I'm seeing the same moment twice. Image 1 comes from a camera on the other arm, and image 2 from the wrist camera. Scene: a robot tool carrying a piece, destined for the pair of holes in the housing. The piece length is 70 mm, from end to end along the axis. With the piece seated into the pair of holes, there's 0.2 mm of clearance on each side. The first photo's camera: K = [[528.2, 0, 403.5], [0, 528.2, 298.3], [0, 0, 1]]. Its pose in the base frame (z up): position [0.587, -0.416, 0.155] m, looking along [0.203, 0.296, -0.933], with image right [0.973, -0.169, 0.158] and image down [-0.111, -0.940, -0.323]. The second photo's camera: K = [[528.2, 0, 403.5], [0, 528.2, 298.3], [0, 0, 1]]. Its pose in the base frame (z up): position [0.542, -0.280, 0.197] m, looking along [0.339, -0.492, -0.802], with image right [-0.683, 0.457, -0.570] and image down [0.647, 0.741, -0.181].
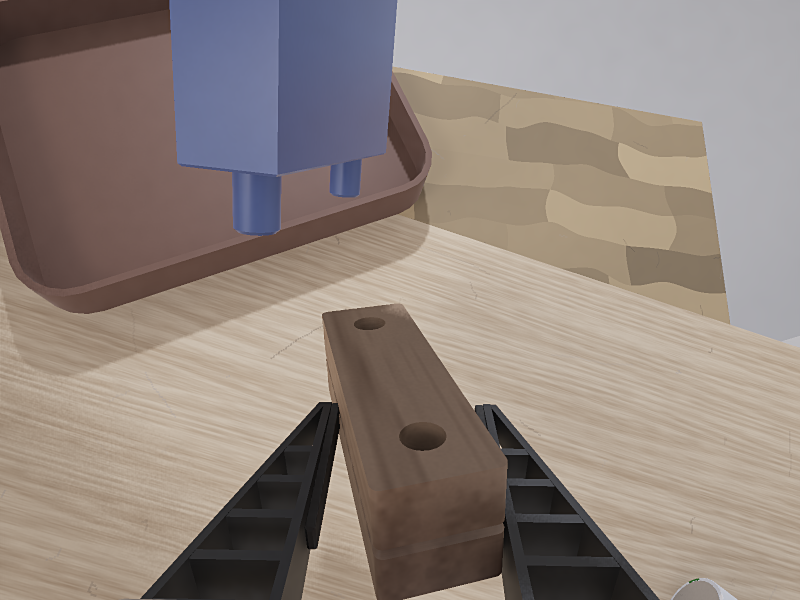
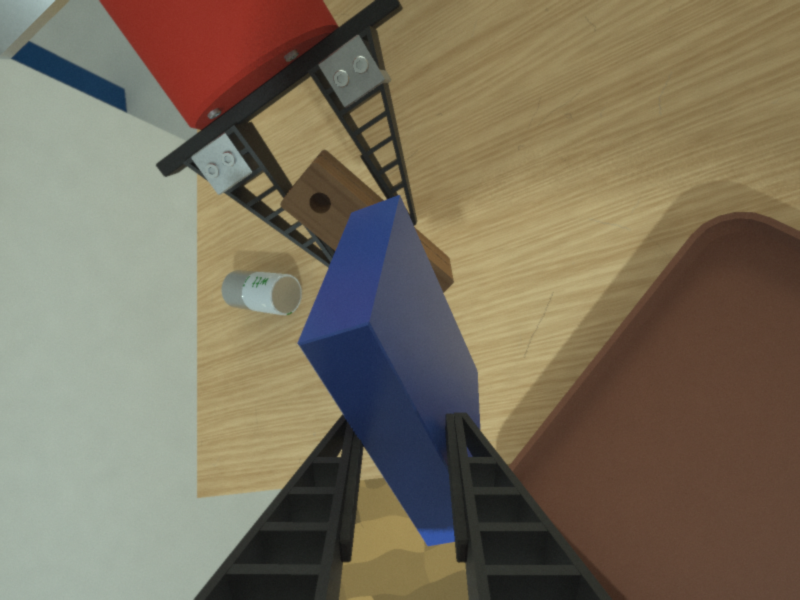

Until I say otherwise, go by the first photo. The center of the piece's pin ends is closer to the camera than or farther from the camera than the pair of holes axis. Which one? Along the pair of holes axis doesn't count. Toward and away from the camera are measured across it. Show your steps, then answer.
The first photo: leading end at [309, 209], pair of holes at [390, 368]
The second photo: leading end at [421, 280], pair of holes at [369, 244]
Let g be the gap along the axis, d the offset away from the first photo's camera, and s the offset to the right in the first photo
s ≈ -14.0 mm
In the first photo it looks 32.5 mm out along the axis: 0.88 g + 0.48 d + 0.04 s = 32.5
In the second photo it looks 18.4 mm across the axis (right is positive): 0.79 d - 0.62 s = 18.4
Solving: g = 30.9 mm, d = 12.3 mm
Final answer: Farther
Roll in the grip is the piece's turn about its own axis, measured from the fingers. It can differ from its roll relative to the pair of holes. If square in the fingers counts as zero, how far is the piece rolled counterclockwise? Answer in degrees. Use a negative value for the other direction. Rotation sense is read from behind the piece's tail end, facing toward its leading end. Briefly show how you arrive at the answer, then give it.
Across its leading end, its midline runs from [293, 207] to [326, 211]
Square in the fingers, that would run from [297, 206] to [323, 212]
So it's rolled about 22° counterclockwise
Final answer: 22
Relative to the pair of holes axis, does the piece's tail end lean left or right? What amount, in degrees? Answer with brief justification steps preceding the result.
Leading end at [309, 209]
30 mm back along its center line: [314, 46]
If it were straight, that would be at [294, 45]
The difference has a component of 20.4 px right
At about 5.55 px/mm, that's 20.4 / 5.55 = 3.7 mm
Its tail end leans asin(3.7 / 30) = 7° that way, so its leading end points left
Final answer: 7° right
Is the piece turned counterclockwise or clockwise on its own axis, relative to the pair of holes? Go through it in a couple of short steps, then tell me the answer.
Across its leading end, its midline runs from [293, 207] to [326, 211]
Matched to the pair of holes, that would run from [291, 208] to [327, 210]
So it's rolled about 25° clockwise
Final answer: Clockwise
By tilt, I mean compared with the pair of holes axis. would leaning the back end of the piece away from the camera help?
no
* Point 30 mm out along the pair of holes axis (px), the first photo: [384, 223]
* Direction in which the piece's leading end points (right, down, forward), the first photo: [-0.09, 0.94, 0.32]
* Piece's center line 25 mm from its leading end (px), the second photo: [416, 326]
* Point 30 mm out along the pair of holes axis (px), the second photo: [363, 278]
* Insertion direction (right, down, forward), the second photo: [0.01, -0.46, 0.89]
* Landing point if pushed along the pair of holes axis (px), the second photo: [420, 245]
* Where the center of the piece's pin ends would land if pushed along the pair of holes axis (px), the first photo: [323, 347]
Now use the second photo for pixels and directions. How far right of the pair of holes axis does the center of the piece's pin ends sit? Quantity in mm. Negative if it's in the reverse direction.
18.7
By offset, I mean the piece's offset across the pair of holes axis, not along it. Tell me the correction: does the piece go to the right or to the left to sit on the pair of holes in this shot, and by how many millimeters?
To the left, 18.7 millimeters
